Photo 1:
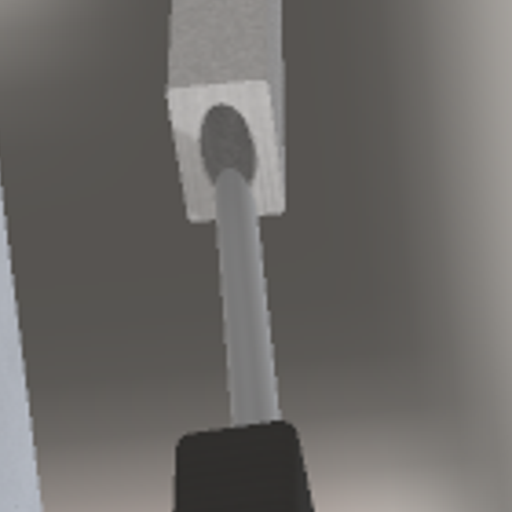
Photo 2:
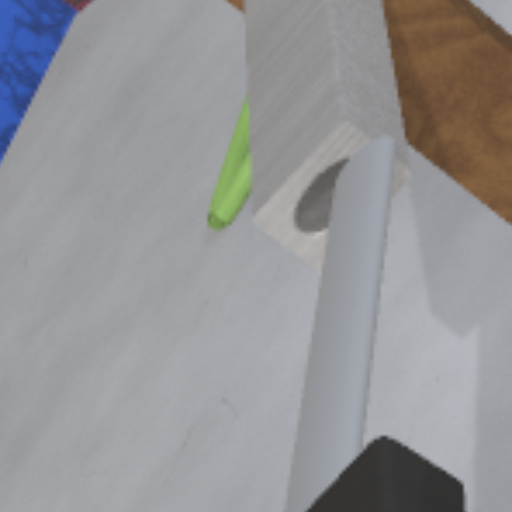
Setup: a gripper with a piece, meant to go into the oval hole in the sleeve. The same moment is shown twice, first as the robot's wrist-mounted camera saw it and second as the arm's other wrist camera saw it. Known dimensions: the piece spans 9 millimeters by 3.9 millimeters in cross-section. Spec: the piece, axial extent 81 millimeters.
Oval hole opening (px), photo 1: [227, 152]
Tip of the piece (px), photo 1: [236, 210]
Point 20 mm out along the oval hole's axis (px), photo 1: [225, 269]
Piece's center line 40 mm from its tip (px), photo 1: [255, 417]
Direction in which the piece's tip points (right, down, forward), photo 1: [-0.11, -0.56, 0.82]
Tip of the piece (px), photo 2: [365, 169]
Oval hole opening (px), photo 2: [332, 197]
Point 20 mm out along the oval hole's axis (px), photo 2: [342, 291]
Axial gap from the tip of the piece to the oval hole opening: 2.1 mm
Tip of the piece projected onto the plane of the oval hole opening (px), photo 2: [364, 160]
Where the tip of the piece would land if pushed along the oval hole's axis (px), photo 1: [236, 198]

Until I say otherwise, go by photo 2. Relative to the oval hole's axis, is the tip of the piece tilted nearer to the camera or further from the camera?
Nearer

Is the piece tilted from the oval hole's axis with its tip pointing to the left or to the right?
Right

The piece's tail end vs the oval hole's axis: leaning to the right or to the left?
Left

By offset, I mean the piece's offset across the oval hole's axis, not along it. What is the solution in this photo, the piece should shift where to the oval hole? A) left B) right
A

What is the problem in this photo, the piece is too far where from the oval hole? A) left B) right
B

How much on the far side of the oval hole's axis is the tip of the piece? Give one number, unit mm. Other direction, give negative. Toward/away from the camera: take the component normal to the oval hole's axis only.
-3.7
